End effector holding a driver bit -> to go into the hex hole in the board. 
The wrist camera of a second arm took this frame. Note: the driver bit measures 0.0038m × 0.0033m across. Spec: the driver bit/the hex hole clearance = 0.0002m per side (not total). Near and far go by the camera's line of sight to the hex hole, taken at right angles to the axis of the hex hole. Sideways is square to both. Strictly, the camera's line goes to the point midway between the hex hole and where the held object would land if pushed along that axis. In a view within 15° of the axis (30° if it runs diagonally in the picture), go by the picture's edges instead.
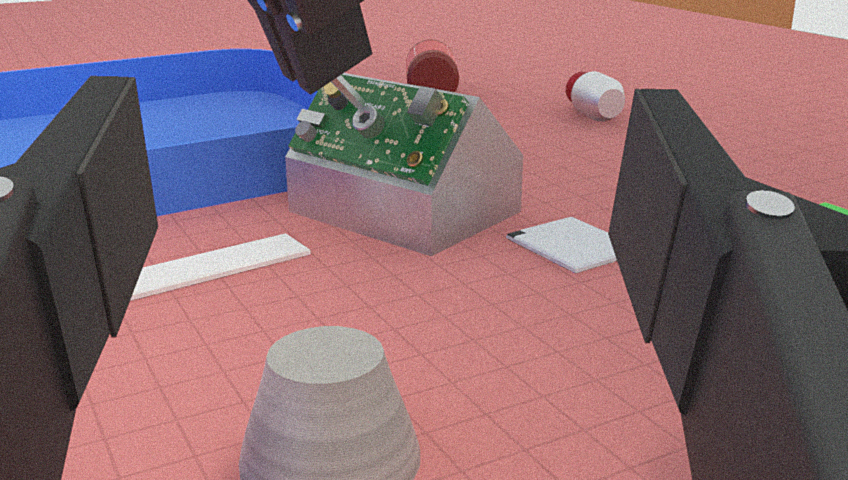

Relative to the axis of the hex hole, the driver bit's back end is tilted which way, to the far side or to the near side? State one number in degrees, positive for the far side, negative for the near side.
0

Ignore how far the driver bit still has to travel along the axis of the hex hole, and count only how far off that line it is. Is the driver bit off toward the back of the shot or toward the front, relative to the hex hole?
Toward the back

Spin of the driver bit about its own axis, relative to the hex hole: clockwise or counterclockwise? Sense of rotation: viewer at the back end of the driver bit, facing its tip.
Clockwise

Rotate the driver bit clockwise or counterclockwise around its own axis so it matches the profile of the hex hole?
Counterclockwise
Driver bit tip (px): [360, 104]
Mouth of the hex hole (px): [363, 117]
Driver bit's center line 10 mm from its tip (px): [343, 86]
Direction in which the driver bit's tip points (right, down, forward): [0.46, 0.42, 0.79]
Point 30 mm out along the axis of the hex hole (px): [309, 61]
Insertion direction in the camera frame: [0.46, 0.42, 0.79]

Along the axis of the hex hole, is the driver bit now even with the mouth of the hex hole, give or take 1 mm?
Yes
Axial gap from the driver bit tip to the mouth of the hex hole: 0.0002 m
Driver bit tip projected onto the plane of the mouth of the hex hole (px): [360, 104]
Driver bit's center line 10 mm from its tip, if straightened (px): [343, 86]
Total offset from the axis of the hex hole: 0.0052 m
